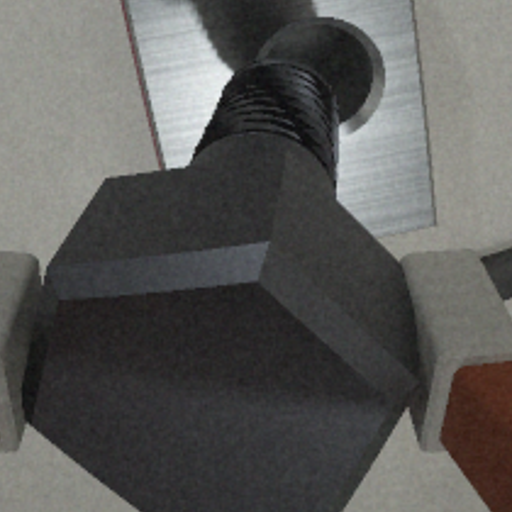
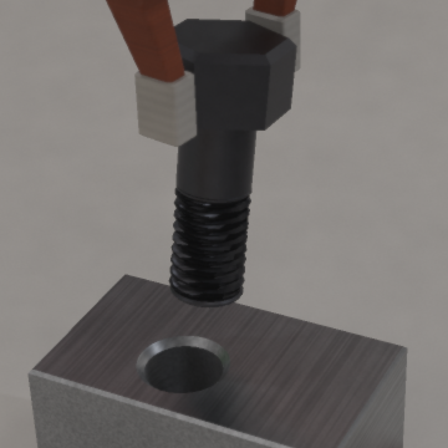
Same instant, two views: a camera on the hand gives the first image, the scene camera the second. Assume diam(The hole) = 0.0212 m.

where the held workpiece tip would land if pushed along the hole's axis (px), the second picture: (208, 349)
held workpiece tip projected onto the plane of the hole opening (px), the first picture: (271, 73)
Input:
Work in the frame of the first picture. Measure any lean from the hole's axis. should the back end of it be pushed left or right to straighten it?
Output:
right
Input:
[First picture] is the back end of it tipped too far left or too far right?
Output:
left
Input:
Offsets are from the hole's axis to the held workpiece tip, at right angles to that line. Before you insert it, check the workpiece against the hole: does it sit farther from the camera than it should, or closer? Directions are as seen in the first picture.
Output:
Closer
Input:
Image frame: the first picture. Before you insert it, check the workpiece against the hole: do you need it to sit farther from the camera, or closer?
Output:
Farther
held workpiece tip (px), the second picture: (205, 291)
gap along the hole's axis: 19.1 mm
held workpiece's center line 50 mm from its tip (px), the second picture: (219, 113)
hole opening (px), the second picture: (183, 363)
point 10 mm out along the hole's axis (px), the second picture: (181, 333)
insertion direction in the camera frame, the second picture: [0.05, 0.85, 0.53]
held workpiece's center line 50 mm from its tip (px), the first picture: (235, 291)
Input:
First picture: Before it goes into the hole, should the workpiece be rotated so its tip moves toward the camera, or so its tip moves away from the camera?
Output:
It should be rotated so its tip moves toward the camera.
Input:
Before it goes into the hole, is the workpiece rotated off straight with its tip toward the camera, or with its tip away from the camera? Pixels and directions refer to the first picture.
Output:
It's rotated with its tip away from the camera.
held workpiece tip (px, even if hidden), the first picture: (278, 113)
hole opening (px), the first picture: (318, 82)
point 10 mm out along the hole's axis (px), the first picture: (325, 102)
